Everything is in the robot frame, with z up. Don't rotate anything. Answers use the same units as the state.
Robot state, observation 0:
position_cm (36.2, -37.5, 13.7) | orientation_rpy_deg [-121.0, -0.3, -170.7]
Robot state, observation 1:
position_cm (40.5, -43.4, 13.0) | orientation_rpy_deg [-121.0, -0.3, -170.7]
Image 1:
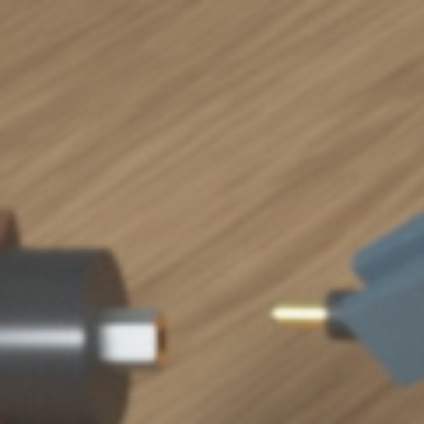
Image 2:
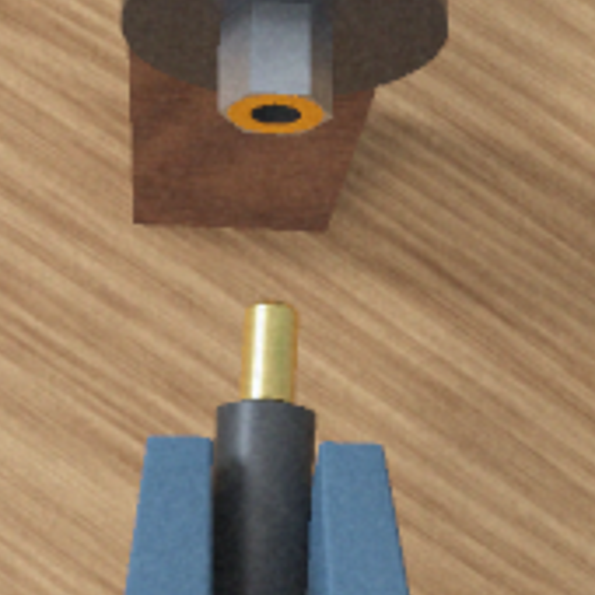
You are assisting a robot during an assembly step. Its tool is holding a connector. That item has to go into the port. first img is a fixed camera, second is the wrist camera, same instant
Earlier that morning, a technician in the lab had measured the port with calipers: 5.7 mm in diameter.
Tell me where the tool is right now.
(40.5, -43.4, 13.0)

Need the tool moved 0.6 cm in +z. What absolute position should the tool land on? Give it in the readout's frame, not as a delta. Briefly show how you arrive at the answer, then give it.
Now at (40.5, -43.4, 13.0)
Move by (0.0, 0.0, 0.6)
x: 40.5 + 0.0 = 40.5
y: -43.4 + 0.0 = -43.4
z: 13.0 + 0.6 = 13.6
Answer: (40.5, -43.4, 13.6)

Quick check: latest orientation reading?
[-121.0, -0.3, -170.7]

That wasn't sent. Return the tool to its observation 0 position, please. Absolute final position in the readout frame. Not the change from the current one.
(36.2, -37.5, 13.7)
